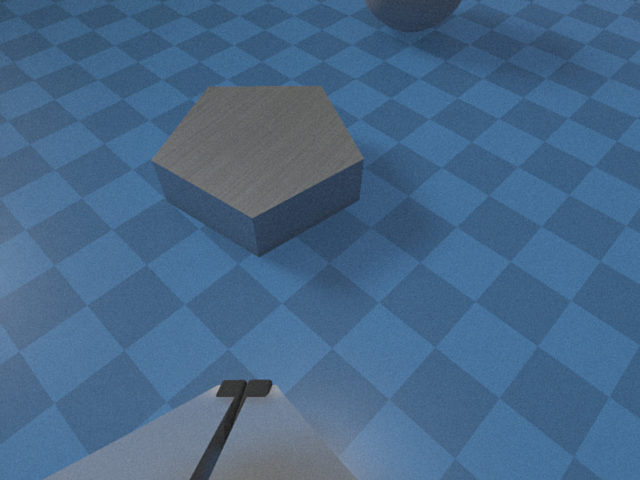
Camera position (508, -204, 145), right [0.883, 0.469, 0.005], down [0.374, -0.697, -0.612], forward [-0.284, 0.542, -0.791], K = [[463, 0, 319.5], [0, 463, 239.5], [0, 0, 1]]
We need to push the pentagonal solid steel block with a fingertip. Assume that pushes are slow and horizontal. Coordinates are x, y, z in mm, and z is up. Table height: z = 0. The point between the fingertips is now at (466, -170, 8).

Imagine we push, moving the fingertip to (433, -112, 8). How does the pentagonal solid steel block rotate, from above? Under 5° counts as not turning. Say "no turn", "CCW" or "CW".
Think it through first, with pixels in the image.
The push goes from (247, 390) to (259, 219).
In the image, it goes mostly up.
The center of mass is at (262, 158). Projected to the push's height, it's at (263, 165).
The push's line passes through the center of mass.
Pushing up, through the center of mass, slides it with almost no turn.
Answer: no turn
